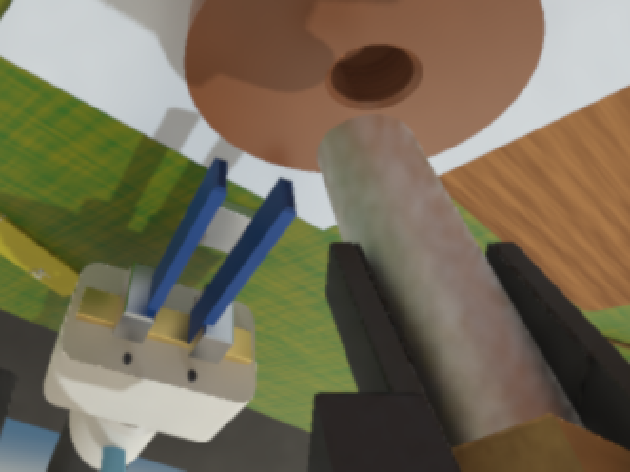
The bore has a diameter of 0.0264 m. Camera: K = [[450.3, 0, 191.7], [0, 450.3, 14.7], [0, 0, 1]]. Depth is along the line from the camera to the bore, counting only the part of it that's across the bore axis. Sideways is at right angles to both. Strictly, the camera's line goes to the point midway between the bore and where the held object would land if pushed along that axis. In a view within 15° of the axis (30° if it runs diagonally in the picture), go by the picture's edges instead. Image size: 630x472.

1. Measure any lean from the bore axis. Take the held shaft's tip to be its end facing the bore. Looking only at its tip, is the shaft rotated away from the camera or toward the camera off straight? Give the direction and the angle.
Away from the camera, 4°

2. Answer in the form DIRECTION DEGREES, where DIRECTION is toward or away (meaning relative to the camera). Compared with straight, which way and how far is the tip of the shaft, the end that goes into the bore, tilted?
away 4

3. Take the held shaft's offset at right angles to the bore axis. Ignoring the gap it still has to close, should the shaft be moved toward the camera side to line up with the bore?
No

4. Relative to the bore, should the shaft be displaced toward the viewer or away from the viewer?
Away from the viewer

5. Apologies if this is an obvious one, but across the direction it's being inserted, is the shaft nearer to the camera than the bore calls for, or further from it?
nearer

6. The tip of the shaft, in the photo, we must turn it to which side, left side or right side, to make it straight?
right

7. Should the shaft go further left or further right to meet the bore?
right

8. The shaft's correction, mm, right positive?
8.1 mm

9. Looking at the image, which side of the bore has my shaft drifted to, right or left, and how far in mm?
Left, 8.1 mm
